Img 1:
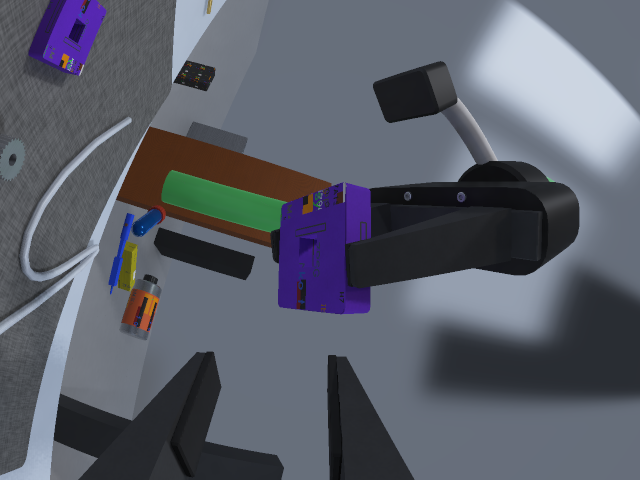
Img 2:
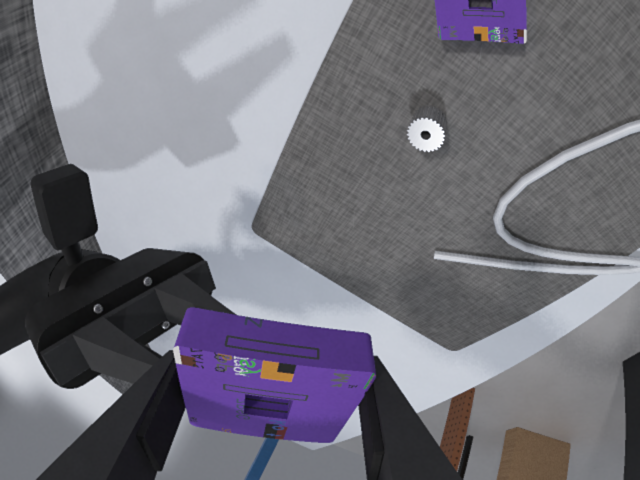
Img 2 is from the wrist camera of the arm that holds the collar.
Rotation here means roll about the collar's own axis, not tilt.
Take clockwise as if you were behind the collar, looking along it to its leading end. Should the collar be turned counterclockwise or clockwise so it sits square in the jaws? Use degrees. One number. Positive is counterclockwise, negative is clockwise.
11
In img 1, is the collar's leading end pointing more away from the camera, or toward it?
Toward
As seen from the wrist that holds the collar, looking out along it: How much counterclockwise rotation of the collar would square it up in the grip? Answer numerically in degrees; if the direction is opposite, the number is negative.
11
